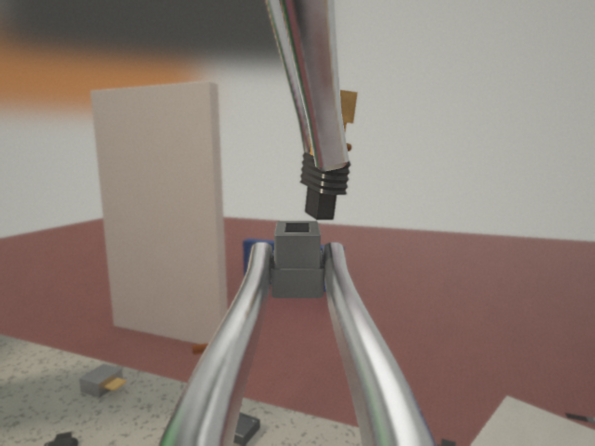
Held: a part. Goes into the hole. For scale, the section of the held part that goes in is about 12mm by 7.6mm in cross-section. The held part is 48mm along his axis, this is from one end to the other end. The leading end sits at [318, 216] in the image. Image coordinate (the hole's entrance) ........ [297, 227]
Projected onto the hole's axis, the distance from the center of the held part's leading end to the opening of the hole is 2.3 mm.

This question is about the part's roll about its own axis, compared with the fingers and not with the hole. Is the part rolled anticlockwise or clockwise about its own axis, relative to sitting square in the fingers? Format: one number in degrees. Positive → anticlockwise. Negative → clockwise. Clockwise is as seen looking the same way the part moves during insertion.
+17
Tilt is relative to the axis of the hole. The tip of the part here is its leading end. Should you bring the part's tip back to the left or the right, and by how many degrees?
The right, 6°
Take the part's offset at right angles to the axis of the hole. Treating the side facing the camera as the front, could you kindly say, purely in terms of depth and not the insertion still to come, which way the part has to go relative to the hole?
Toward the front
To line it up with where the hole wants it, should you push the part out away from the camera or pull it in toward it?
Pull in
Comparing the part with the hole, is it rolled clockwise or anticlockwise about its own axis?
anticlockwise
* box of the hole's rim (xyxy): [285, 222, 309, 231]
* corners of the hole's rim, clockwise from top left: [286, 222], [308, 222], [309, 231], [285, 231]
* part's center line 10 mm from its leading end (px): [321, 191]
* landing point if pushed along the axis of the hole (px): [318, 221]
